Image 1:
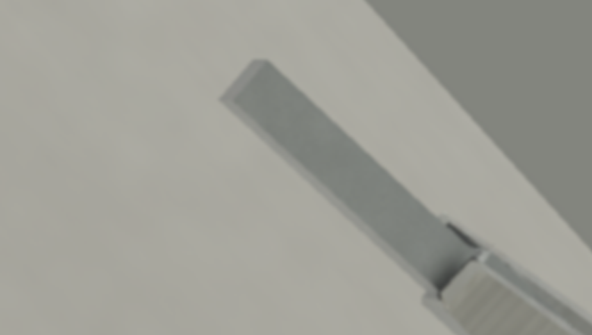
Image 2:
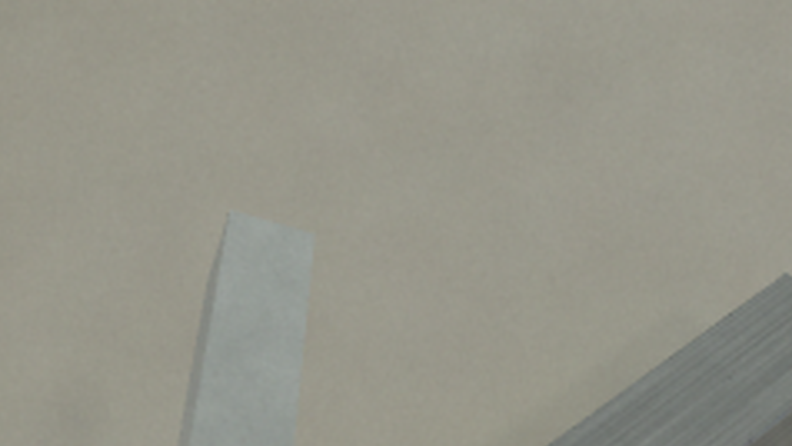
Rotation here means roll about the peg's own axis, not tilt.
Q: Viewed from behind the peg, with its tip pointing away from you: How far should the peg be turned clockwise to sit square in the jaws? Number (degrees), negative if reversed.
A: -16
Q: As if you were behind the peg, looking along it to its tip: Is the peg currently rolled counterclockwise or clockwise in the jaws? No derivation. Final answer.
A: clockwise
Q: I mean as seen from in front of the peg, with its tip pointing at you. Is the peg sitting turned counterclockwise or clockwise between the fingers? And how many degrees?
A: counterclockwise, 16 degrees
